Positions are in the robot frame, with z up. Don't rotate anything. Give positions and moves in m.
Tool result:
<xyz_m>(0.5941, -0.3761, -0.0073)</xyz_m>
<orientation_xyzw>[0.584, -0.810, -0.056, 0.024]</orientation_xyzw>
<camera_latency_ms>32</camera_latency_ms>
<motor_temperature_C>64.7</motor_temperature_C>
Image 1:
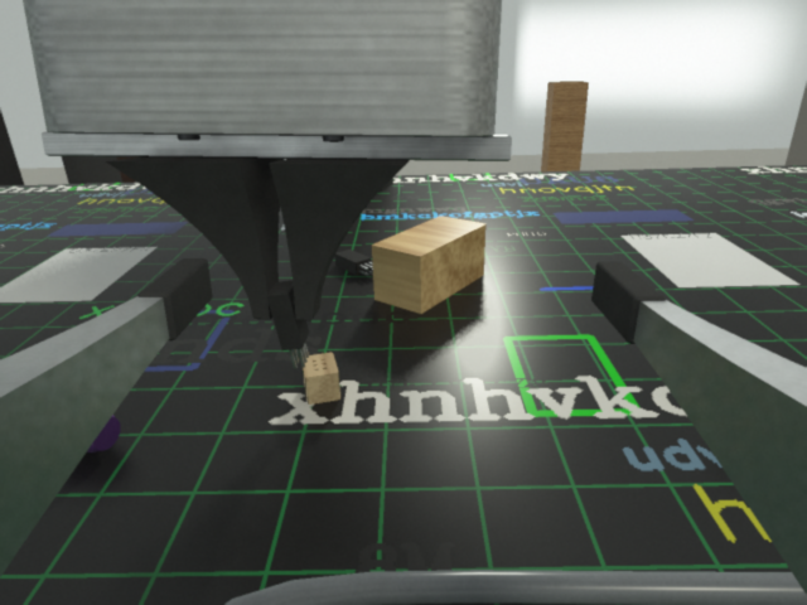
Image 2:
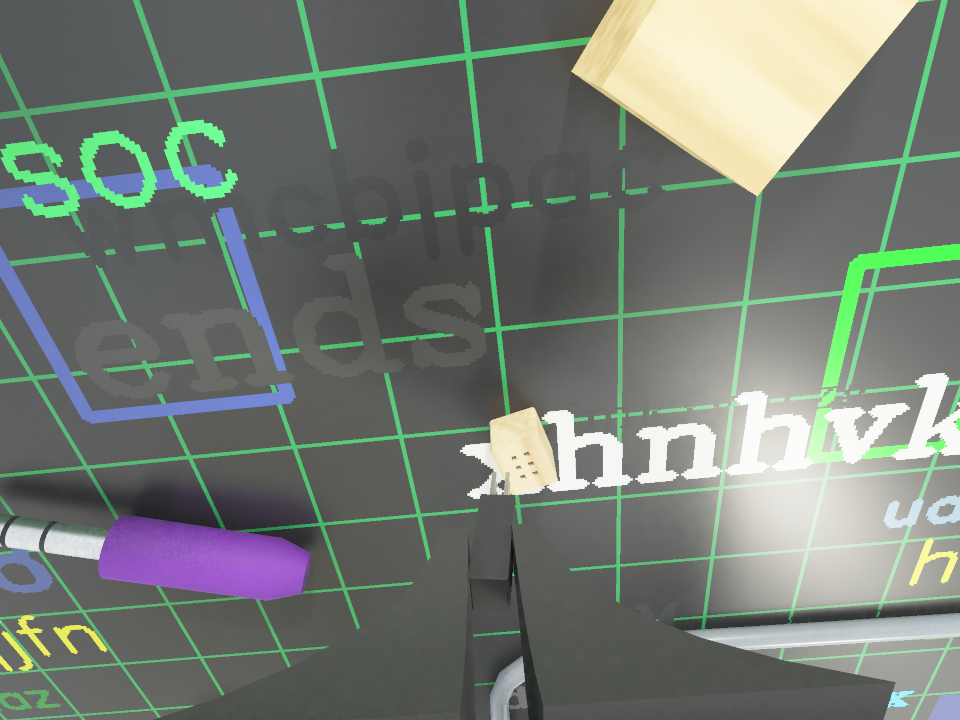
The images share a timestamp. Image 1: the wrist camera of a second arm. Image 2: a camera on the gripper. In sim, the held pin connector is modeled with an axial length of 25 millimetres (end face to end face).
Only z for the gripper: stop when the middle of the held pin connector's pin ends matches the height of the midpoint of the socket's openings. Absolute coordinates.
(0.5941, -0.3761, -0.0093)

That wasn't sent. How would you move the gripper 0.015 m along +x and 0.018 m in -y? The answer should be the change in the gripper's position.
(0.0150, -0.0180, 0.0000)

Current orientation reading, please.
[0.584, -0.810, -0.056, 0.024]
